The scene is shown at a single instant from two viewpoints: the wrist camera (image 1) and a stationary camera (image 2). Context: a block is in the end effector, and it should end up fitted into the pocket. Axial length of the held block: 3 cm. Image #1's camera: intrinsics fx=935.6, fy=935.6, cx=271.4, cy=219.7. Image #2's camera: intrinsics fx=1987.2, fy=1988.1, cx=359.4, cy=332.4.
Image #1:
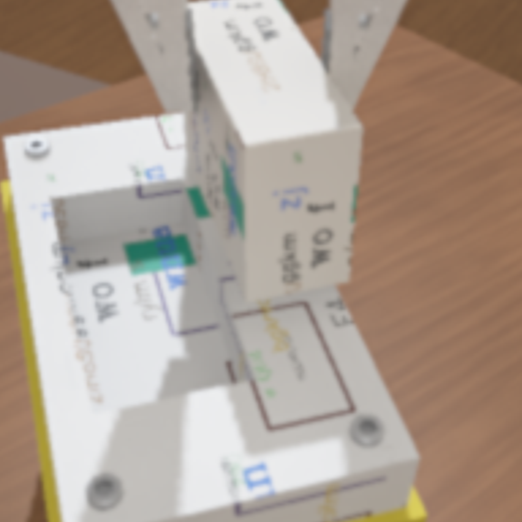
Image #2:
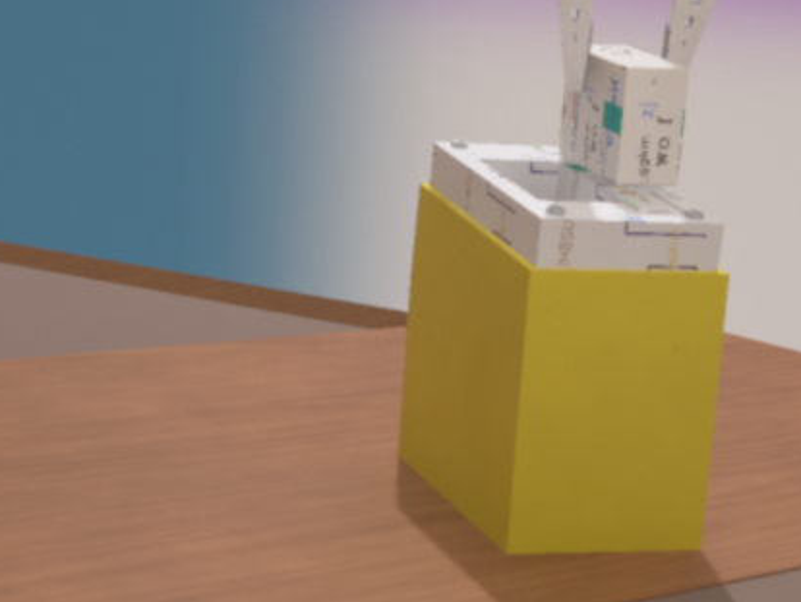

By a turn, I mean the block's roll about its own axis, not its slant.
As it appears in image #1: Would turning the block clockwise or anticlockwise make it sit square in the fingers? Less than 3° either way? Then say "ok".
Clockwise

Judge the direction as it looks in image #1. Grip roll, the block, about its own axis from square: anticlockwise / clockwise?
Anticlockwise
